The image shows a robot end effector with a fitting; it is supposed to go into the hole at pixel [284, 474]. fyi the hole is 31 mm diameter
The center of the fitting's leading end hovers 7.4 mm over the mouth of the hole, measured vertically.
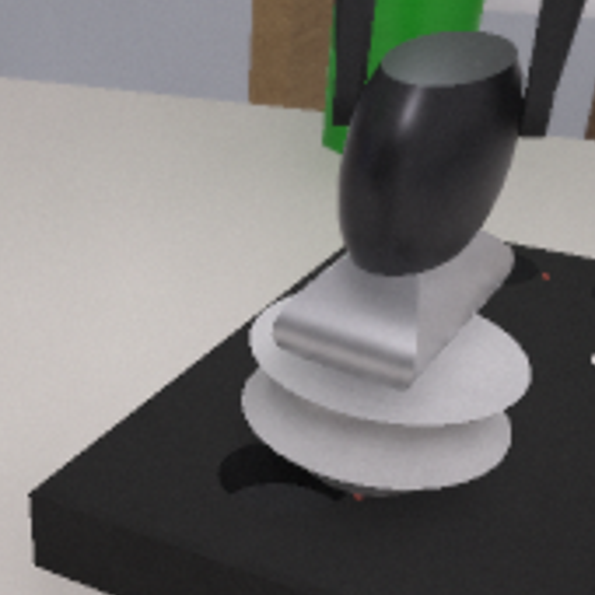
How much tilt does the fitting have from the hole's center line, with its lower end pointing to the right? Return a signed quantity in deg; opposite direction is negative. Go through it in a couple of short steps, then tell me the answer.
Lower end at [364, 457]
50 mm back along its center line: [409, 248]
If it were straight, that would be at [392, 242]
The difference has a component of 17.7 px to the right
At about 5.18 px/mm, that's 17.7 / 5.18 = 3.4 mm
Its top leans asin(3.4 / 50) = 4° that way, so its lower end points to the left
Answer: -4
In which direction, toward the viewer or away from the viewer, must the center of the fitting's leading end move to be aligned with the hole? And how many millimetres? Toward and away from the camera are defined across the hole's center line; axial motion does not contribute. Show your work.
Lower end at [364, 457], hole at [284, 474]
Gap along the axis ≈ 7.4 mm
Pushed straight in, it lands at [361, 485]
Its miss has a component of 3.4 px toward the viewer
Scale that way ≈ 2.34 px/mm
Offset = 3.4 / 2.34 = 1.5 mm
Answer: 1.5 mm away
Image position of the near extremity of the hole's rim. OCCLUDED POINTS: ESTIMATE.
[278, 512]
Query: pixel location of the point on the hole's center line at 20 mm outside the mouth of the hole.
[290, 398]
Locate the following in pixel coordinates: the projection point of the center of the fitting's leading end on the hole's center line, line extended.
[286, 447]
